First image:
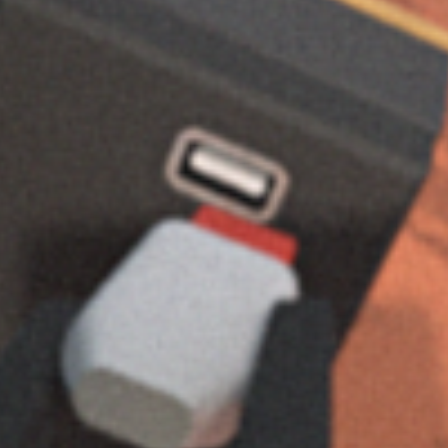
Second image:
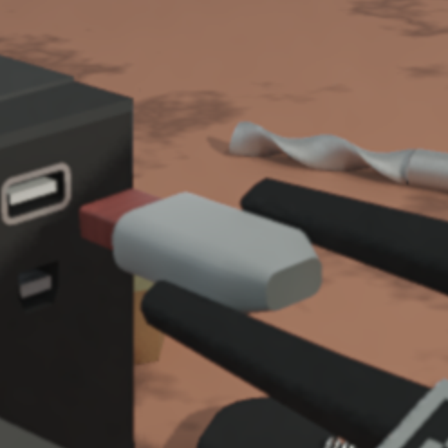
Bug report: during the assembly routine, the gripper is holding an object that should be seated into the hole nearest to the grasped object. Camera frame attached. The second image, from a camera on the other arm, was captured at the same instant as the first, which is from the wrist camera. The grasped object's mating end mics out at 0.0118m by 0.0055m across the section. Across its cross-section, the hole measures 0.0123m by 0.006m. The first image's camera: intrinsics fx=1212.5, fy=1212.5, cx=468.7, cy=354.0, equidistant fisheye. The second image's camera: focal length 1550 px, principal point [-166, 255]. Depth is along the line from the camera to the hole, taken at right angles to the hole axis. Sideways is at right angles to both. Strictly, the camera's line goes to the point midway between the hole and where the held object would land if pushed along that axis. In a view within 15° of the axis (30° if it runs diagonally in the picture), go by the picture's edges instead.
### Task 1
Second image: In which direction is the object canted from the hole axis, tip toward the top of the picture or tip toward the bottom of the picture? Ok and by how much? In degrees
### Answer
0°

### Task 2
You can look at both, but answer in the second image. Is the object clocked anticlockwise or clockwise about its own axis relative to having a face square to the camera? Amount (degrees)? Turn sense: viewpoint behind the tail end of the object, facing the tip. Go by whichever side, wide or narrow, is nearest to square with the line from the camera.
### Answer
anticlockwise, 33°

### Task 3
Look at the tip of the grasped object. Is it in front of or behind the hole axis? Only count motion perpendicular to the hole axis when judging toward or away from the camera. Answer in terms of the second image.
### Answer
behind

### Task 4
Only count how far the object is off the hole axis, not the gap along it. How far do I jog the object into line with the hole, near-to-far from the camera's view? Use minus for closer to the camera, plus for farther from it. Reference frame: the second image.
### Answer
-5 mm

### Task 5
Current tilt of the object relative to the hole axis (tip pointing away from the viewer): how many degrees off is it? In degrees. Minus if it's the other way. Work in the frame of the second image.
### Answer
4

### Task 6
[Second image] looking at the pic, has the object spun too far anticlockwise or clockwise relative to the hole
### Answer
anticlockwise

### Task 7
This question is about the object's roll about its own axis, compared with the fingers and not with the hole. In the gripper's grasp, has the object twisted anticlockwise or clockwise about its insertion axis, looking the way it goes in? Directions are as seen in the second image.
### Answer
Clockwise

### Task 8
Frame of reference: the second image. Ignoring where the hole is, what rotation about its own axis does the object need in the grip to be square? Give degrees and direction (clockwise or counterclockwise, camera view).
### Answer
23° counterclockwise
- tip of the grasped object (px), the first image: [243, 242]
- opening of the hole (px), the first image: [226, 176]
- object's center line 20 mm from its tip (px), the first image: [197, 310]
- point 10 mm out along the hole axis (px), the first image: [208, 206]
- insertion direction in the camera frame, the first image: [0.03, -0.48, 0.88]
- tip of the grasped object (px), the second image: [108, 212]
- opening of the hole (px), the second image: [36, 193]
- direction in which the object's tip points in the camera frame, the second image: [-0.48, -0.26, 0.84]
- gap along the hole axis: 12 mm
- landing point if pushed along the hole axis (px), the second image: [62, 194]
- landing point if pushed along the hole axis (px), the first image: [261, 204]
